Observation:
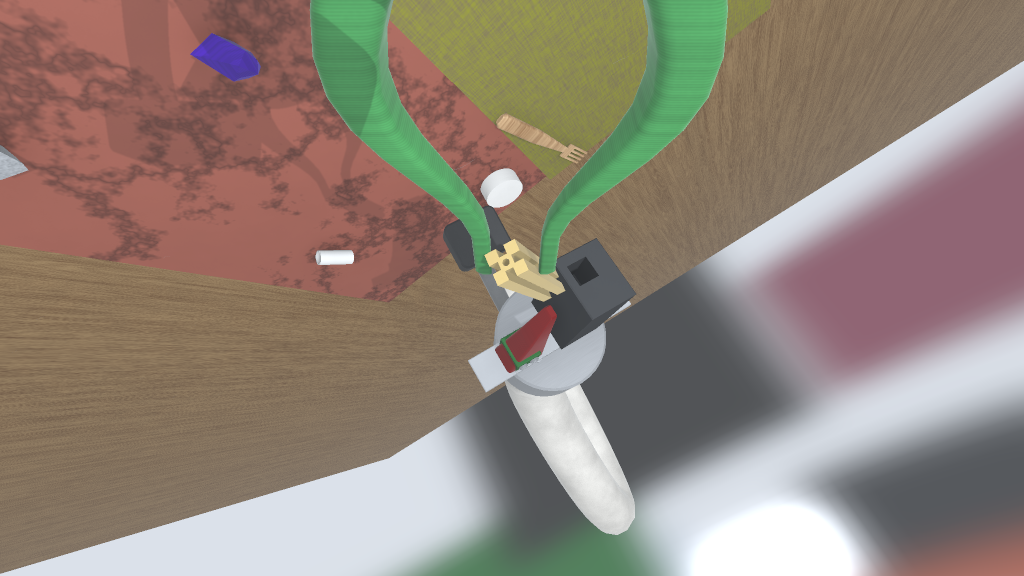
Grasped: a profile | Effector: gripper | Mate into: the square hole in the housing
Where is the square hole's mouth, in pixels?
x=582, y=271

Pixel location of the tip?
x=549, y=285

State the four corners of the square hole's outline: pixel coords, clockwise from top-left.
x=566, y=266, x=585, y=256, x=599, y=275, x=579, y=286

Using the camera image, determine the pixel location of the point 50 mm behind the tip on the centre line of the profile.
x=512, y=265

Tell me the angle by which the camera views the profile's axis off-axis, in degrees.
14°

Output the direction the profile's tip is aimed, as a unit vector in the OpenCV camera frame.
[0.30, 0.11, 0.95]

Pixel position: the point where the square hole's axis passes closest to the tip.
x=586, y=265

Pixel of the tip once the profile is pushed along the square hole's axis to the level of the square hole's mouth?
x=546, y=290

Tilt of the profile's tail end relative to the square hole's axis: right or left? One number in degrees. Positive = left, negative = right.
24

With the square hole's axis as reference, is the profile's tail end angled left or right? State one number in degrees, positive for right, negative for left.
-24

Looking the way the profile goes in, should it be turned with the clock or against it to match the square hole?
Against it

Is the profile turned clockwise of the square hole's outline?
Yes.

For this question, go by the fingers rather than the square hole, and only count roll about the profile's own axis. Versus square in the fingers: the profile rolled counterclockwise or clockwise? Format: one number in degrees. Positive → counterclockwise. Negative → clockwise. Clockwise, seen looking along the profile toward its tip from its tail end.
24

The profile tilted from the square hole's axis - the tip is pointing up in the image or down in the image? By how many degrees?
Up, 14°

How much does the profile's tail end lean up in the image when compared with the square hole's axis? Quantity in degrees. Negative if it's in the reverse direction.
-14

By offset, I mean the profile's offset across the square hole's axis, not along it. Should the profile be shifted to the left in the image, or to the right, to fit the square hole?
It should be shifted to the right.

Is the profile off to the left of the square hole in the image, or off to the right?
It's off to the left.

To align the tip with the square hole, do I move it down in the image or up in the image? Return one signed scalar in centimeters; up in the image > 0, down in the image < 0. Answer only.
0.97

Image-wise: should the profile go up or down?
Up
